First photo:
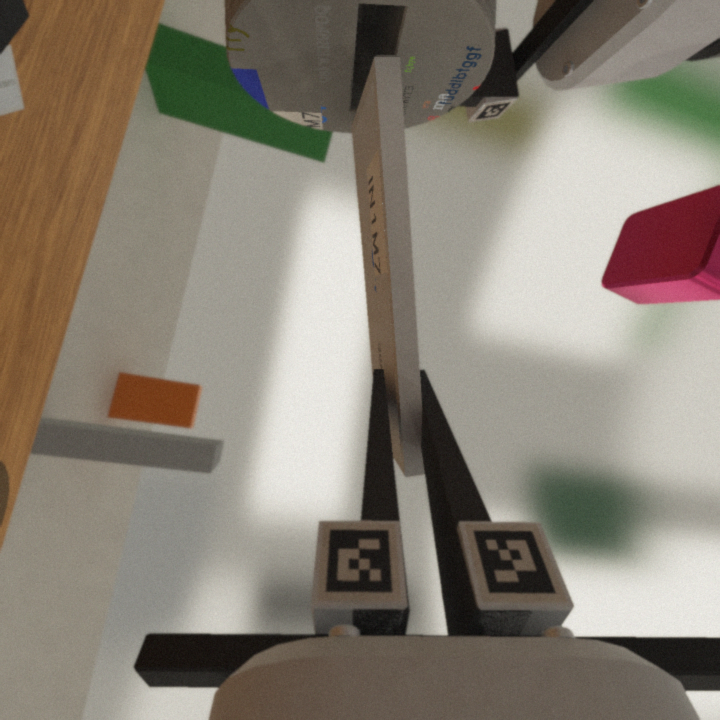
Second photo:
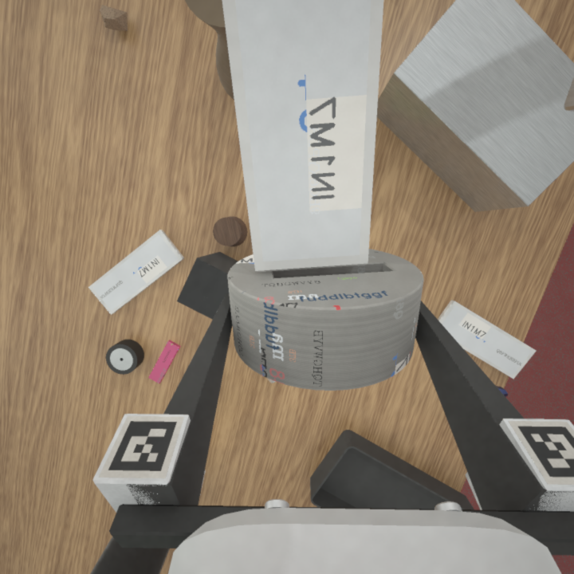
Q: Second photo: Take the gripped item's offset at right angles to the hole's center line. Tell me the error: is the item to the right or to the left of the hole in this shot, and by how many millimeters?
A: To the left, 9 millimeters
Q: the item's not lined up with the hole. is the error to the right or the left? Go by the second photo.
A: to the left
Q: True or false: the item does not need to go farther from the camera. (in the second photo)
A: False
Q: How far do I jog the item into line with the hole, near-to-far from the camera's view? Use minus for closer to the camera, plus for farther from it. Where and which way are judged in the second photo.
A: +3 mm
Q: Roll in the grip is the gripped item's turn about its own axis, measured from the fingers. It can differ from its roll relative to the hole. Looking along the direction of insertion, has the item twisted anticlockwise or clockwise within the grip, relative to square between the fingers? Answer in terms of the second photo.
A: clockwise
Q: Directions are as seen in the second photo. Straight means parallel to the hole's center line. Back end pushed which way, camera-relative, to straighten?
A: Away from the camera.
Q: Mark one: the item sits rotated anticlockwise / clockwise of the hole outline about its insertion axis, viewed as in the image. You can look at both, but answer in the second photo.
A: clockwise
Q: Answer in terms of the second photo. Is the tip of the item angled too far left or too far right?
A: Too far right
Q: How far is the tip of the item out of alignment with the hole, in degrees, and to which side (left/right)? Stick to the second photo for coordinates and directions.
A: 2 degrees, right
